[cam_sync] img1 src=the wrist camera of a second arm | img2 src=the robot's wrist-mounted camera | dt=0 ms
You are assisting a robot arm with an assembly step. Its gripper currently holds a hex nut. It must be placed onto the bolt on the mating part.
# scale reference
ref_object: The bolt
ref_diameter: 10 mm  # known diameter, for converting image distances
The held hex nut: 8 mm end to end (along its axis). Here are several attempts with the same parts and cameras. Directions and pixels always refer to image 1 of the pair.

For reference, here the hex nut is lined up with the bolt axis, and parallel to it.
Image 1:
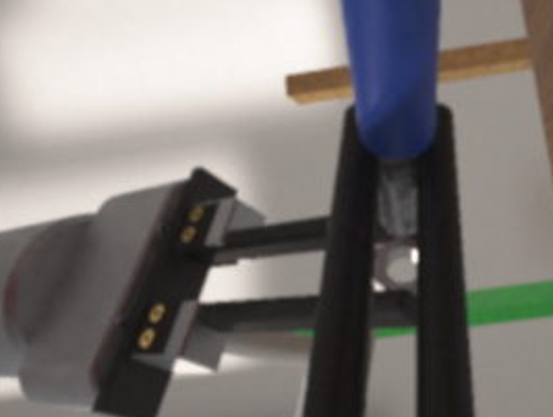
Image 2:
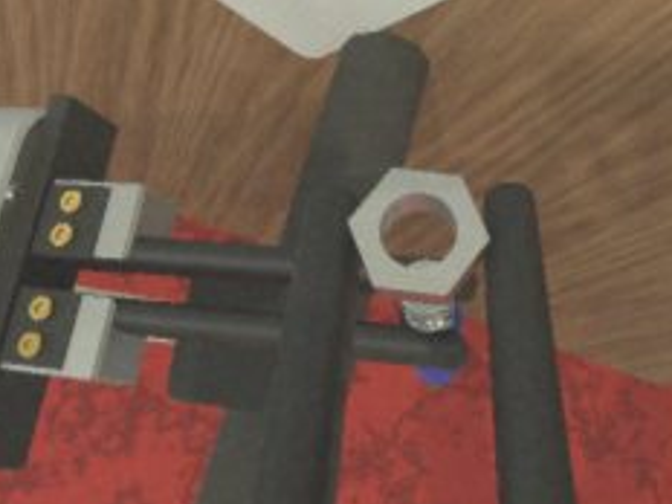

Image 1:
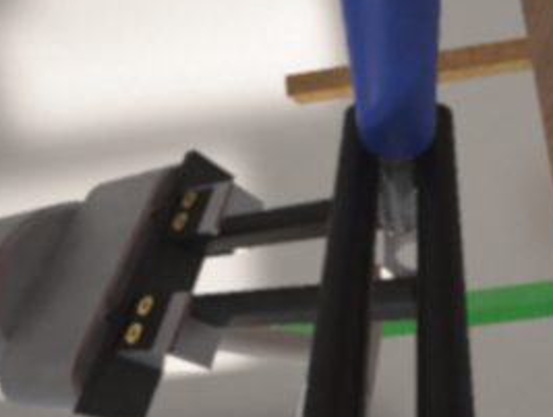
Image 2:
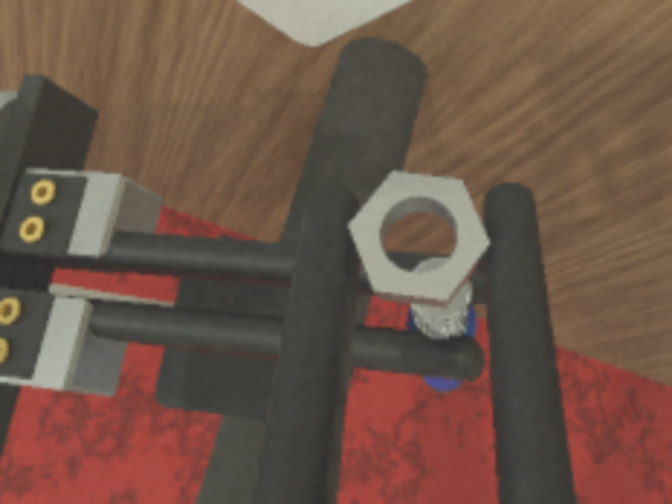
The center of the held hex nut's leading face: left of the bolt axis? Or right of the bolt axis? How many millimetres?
Right, 3.1 mm
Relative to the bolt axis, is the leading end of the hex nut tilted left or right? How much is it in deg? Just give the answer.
Right, 2°
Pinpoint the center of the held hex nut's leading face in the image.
[414, 249]
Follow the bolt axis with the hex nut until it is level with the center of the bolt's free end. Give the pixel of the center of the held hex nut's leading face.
[414, 228]

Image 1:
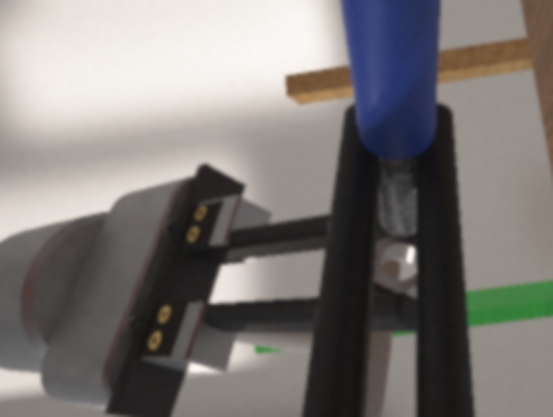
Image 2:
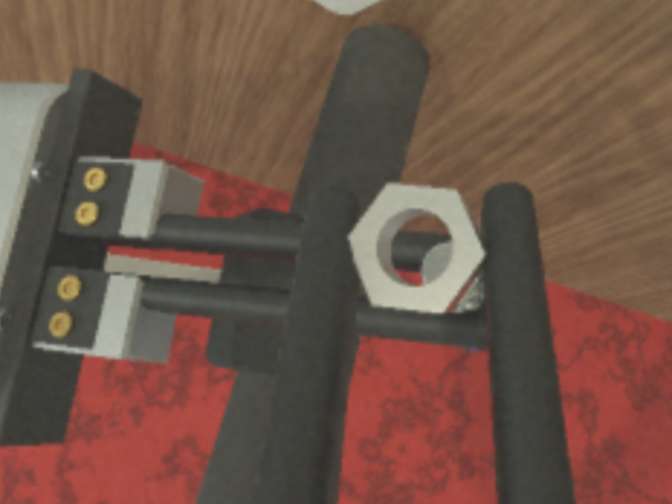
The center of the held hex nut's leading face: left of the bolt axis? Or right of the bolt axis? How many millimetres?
Left, 0.9 mm
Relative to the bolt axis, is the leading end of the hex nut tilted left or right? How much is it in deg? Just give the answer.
Right, 7°
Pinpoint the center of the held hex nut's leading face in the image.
[400, 261]
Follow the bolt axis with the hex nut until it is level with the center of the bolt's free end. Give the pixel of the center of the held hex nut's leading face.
[398, 225]

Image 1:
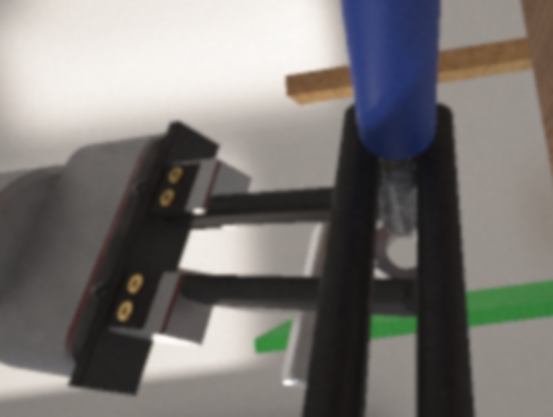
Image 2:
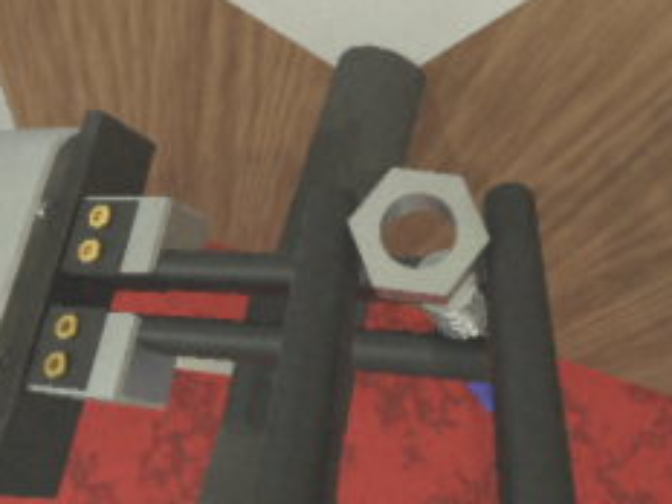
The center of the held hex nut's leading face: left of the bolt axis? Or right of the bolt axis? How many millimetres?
Right, 1.0 mm
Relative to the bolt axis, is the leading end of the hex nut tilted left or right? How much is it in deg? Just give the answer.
Right, 2°
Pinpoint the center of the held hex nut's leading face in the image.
[406, 247]
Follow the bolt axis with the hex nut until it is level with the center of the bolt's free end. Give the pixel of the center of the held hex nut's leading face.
[405, 223]
